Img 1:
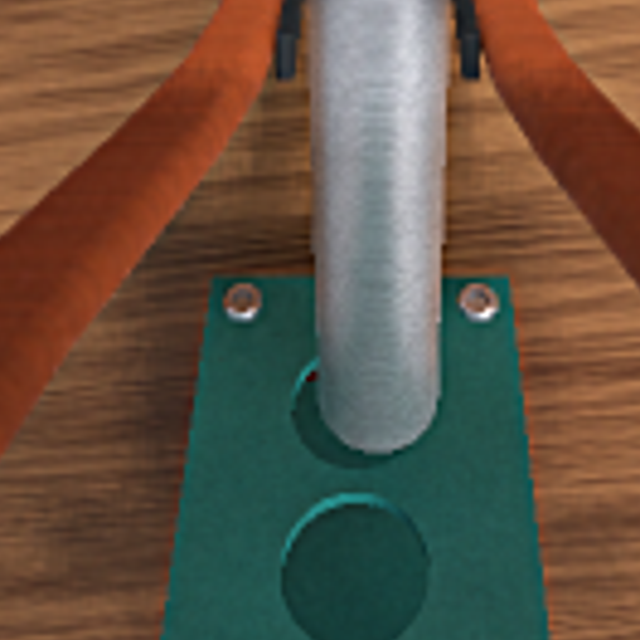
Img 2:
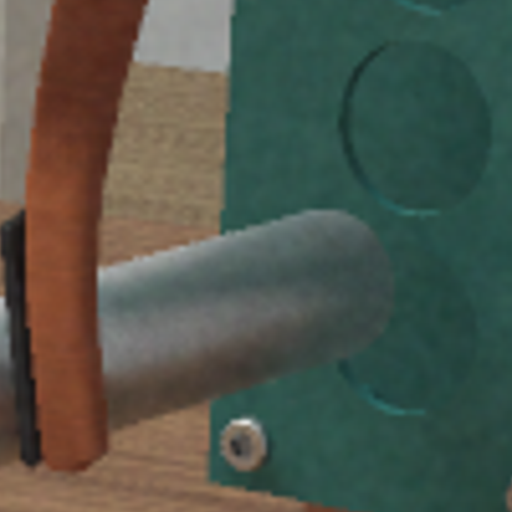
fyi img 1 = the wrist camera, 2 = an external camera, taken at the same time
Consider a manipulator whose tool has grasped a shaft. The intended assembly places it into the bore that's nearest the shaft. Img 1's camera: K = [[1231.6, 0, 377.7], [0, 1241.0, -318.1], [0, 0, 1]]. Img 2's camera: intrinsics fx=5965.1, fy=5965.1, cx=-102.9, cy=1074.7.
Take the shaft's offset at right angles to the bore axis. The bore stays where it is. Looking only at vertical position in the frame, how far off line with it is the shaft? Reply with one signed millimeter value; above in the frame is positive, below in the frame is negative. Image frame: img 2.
+7.0 mm
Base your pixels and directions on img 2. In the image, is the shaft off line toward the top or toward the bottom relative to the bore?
Toward the top
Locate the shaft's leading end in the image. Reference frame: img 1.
(377, 393)
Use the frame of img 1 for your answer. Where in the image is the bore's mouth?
(357, 403)
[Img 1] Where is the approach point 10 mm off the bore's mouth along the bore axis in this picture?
(356, 355)
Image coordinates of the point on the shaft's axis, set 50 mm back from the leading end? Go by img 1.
(378, 111)
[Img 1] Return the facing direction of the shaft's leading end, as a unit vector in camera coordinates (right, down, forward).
[0.00, 0.91, 0.42]
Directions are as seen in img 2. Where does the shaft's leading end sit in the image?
(330, 283)
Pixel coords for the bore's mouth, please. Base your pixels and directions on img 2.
(401, 329)
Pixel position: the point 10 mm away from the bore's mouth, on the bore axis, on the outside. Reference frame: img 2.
(355, 344)
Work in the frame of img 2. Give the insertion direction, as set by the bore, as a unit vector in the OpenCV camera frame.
[0.57, -0.26, 0.78]
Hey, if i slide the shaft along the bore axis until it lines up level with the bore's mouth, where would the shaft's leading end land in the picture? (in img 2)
(382, 268)
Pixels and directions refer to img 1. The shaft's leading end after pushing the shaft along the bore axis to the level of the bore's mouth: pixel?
(377, 446)
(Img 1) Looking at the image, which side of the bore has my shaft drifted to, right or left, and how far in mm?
Right, 2.9 mm
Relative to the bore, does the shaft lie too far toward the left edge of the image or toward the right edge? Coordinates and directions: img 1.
It lies too far toward the right edge.
